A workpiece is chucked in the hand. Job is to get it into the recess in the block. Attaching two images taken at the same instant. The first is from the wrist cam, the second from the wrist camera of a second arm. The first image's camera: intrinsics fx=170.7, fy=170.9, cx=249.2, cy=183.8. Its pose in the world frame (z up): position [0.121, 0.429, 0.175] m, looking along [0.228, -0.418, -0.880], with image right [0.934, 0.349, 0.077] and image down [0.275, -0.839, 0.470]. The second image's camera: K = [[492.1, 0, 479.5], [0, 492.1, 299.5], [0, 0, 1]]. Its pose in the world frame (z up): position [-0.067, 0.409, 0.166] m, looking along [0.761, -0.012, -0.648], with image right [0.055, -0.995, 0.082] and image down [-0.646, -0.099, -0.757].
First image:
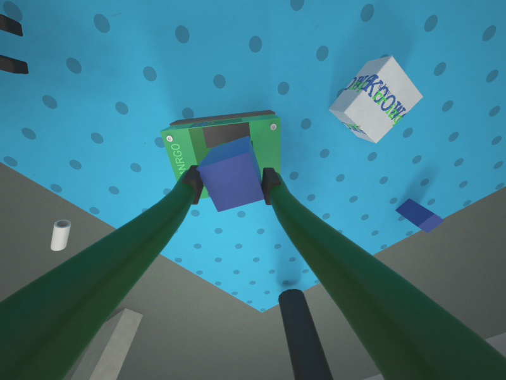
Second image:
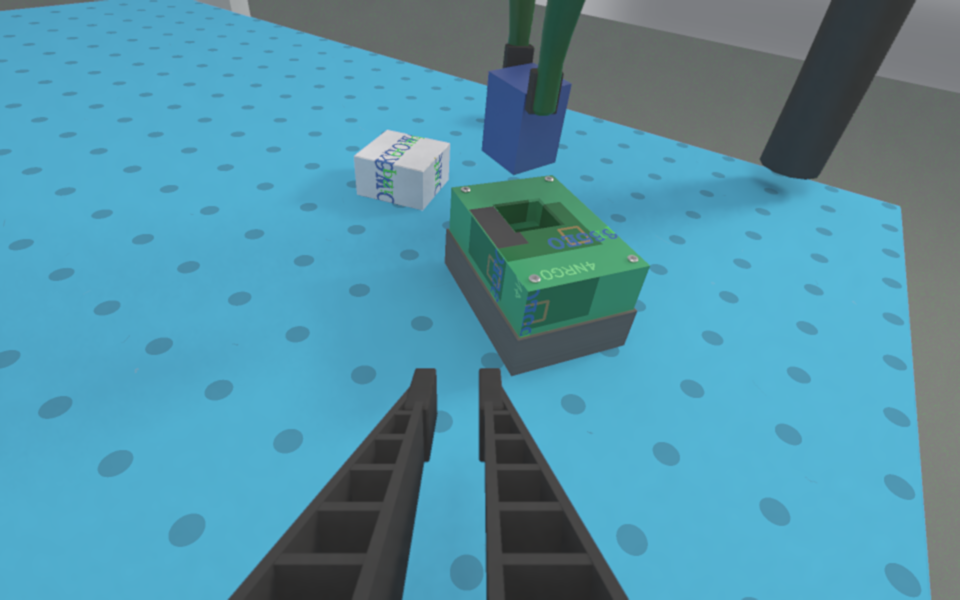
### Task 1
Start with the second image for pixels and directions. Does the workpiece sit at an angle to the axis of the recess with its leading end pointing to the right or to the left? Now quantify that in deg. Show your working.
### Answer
Leading end at (518, 156)
10 mm back along its center line: (521, 134)
If it were straight, that would be at (521, 133)
The difference has a component of 0.2 px to the right
At about 2.42 px/mm, that's 0.2 / 2.42 = 0.1 mm
Its rear end leans asin(0.1 / 10) = 1° that way, so its leading end points to the left
Answer: left, 1 degree

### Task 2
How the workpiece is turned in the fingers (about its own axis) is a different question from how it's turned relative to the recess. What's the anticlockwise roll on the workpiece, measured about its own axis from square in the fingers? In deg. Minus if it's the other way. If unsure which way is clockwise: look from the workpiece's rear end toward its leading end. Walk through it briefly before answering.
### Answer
Across its leading end, its midline runs from (496, 162) to (538, 150)
Square in the fingers, that would run from (492, 157) to (543, 155)
So it's rolled about 22° anticlockwise
Answer: 22

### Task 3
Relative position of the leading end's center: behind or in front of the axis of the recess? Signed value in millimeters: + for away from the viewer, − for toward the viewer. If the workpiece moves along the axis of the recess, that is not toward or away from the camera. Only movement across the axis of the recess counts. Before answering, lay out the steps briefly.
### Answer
The second image: leading end at (518, 156), recess at (528, 214)
The first image: leading end at (236, 159), recess at (237, 158)
Let g be the gap along the axis, d the offset away from the second image's camera, and s the offset to the right in the second image
s ≈ -8.3 mm
In the second image it looks 23.3 mm out along the axis: 0.87 g + 0.5 d + 0.01 s = 23.3
In the first image it looks -0.5 mm across the axis (right is positive): 0.9 d - 0.44 s = -0.5
Solving: g = 29.5 mm, d = -4.6 mm
Answer: -4.6

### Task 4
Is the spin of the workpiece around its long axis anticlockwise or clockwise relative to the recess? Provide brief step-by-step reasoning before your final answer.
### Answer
Across its leading end, its midline runs from (496, 162) to (538, 150)
Matched to the recess, that would run from (494, 159) to (541, 153)
So it's rolled about 13° anticlockwise
Answer: anticlockwise

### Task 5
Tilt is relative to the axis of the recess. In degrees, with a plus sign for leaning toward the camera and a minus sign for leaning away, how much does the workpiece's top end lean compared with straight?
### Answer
+4°
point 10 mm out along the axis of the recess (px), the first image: (237, 162)
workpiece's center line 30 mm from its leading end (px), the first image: (232, 181)
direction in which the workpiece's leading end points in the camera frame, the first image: [-0.01, -0.45, 0.89]
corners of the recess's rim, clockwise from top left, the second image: (495, 205), (538, 199), (562, 224), (516, 231)
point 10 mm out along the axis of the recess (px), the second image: (531, 195)
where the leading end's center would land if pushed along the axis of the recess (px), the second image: (509, 216)
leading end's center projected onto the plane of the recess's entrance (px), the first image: (236, 146)
